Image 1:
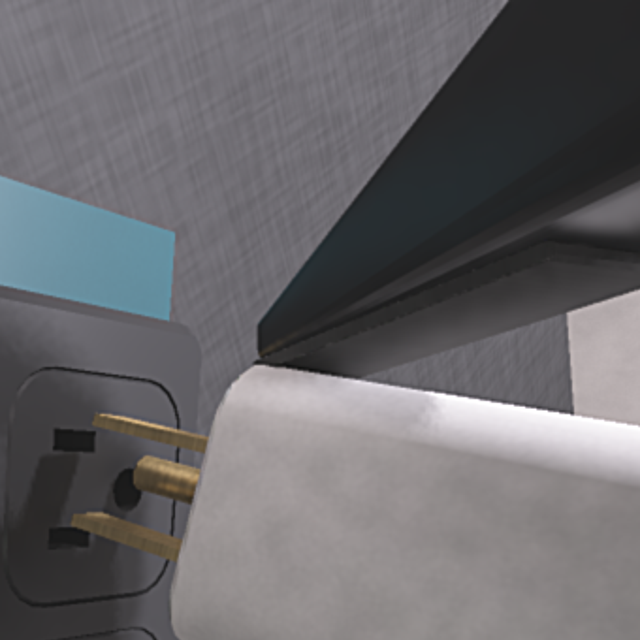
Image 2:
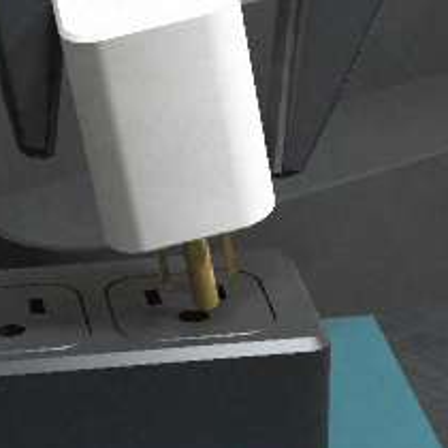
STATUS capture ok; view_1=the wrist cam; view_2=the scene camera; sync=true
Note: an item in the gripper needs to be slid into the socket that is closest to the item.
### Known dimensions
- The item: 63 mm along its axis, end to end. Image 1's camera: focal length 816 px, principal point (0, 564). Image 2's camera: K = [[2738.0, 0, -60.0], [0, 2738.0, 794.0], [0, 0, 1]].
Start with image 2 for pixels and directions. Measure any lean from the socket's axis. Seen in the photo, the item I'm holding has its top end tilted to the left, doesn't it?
Yes

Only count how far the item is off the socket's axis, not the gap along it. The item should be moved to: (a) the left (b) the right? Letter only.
a

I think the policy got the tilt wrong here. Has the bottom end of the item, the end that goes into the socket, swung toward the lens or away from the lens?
away

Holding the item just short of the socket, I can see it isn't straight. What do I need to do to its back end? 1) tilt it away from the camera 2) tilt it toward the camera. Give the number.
1
